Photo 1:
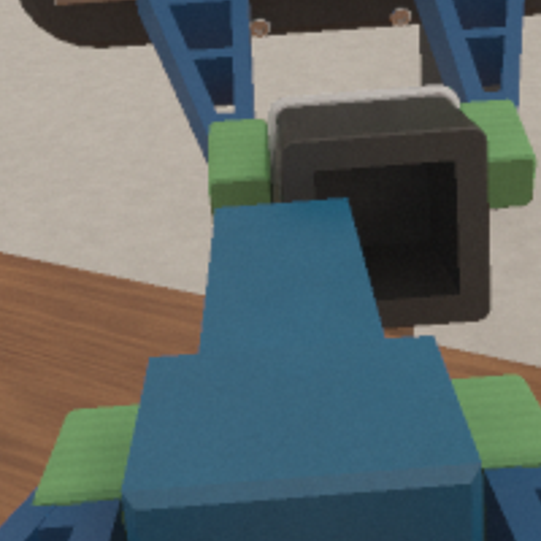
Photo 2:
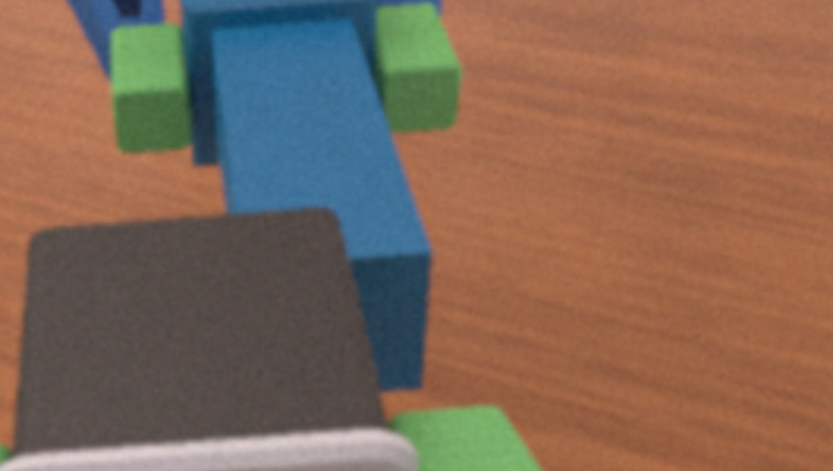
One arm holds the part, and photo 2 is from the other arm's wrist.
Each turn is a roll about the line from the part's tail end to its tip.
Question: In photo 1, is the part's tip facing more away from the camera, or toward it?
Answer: Away

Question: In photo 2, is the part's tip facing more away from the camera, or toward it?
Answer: Toward
